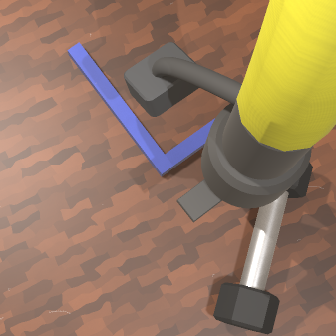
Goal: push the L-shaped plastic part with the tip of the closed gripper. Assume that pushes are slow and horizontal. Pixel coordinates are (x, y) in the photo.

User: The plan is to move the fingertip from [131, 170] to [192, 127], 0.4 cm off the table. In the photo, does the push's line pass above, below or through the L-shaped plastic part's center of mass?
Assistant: Below it

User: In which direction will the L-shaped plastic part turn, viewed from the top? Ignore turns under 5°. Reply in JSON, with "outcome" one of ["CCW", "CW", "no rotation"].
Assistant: {"outcome": "CCW"}
